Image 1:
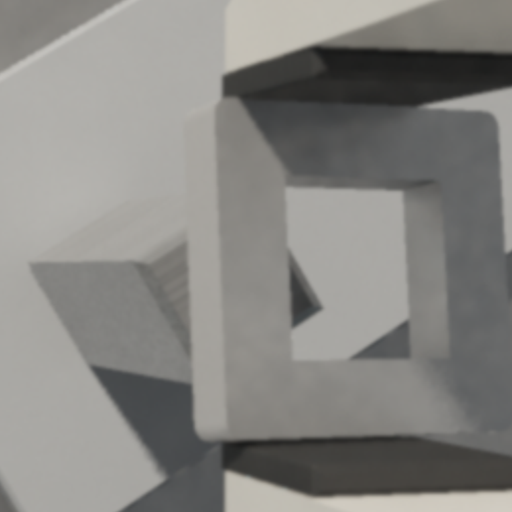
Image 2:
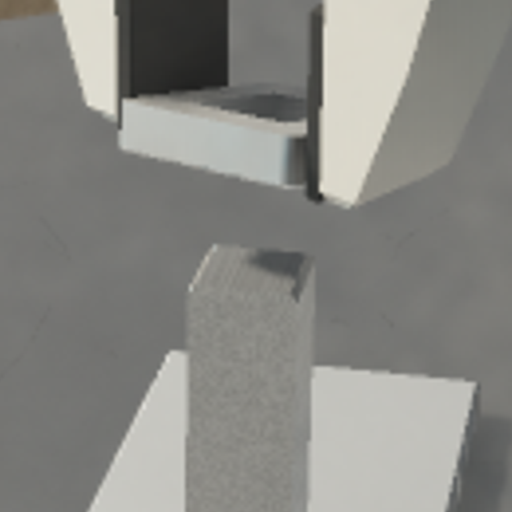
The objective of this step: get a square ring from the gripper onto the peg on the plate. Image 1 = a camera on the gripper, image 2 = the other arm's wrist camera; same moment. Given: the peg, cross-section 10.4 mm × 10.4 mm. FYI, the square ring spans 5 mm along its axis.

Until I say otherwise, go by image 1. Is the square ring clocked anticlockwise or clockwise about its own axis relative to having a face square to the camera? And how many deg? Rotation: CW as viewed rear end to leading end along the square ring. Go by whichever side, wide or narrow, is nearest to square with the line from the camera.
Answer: 11° clockwise
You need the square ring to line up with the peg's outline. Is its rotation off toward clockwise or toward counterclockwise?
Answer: It's off toward clockwise.
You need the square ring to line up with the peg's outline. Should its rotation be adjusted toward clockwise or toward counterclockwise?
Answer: It should be adjusted toward counterclockwise.
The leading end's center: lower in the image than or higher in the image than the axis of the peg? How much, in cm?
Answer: 0.1 cm higher
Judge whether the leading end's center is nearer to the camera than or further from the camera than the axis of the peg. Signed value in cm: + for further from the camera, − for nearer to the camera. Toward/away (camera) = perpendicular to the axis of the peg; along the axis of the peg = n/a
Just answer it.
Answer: 0.4
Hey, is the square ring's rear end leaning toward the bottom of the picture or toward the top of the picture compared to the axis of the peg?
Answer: Up
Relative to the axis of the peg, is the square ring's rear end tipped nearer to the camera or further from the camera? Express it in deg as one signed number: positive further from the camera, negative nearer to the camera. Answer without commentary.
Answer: 10
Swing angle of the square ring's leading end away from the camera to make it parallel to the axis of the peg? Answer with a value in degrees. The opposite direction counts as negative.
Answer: 10
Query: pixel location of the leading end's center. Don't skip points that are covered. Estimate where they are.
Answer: [331, 276]
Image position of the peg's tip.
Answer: [232, 285]
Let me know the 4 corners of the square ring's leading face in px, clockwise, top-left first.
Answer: [180, 109], [458, 123], [474, 433], [193, 442]
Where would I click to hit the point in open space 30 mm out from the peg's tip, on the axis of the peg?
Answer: [390, 288]
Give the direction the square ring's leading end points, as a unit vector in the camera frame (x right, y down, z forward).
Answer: [-0.45, 0.11, 0.89]
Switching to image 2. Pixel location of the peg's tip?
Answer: [252, 268]
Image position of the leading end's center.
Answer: [276, 157]
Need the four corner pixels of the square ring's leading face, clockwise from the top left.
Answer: [115, 149], [267, 128], [435, 164], [286, 190]
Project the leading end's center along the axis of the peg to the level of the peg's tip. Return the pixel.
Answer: [274, 254]
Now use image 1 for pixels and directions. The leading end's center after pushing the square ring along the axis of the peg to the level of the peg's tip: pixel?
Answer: [282, 275]
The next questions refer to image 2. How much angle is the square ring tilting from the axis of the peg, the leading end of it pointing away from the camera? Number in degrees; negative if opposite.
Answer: -11
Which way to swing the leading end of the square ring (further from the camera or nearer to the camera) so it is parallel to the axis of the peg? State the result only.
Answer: Further
